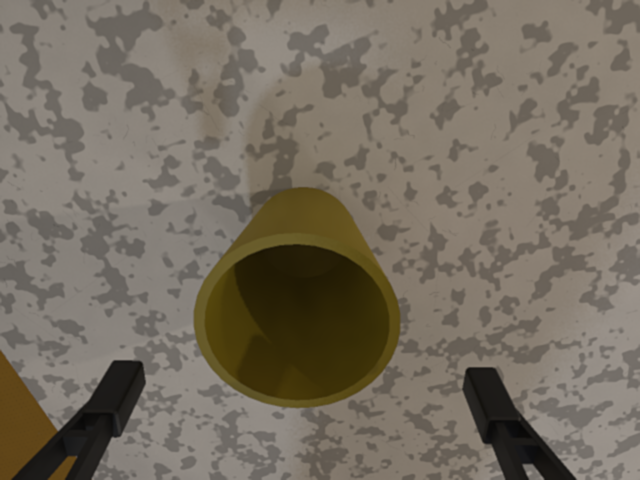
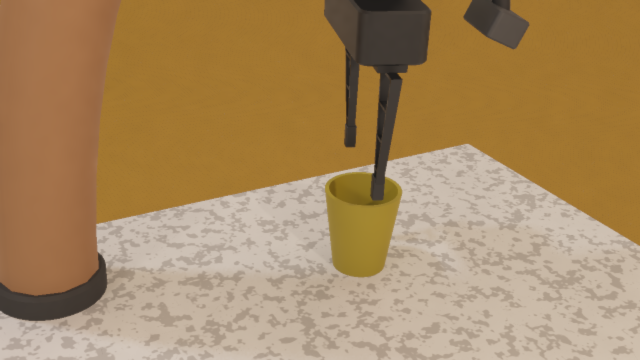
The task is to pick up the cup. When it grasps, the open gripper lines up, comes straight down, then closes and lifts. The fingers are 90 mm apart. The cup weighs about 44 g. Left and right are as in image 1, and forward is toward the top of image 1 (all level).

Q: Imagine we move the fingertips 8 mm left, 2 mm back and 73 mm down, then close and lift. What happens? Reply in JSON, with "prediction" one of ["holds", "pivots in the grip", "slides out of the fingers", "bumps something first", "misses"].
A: {"prediction": "holds"}

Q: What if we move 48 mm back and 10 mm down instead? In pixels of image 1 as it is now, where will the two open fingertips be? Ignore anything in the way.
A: (175, 466) and (438, 470)
